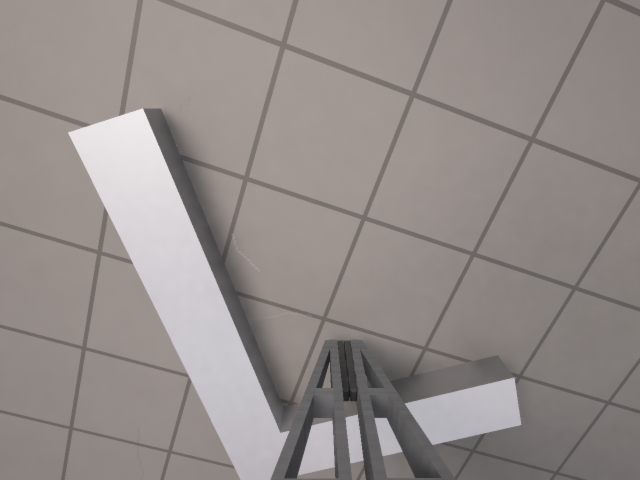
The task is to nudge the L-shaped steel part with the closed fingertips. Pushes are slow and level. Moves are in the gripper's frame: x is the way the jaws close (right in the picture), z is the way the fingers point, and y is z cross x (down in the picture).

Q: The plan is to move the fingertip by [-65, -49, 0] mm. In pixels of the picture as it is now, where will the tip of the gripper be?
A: [132, 204]

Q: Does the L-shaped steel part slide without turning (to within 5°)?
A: No.

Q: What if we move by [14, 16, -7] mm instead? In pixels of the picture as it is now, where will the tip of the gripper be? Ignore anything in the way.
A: [383, 397]

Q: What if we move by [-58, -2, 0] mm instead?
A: [175, 339]
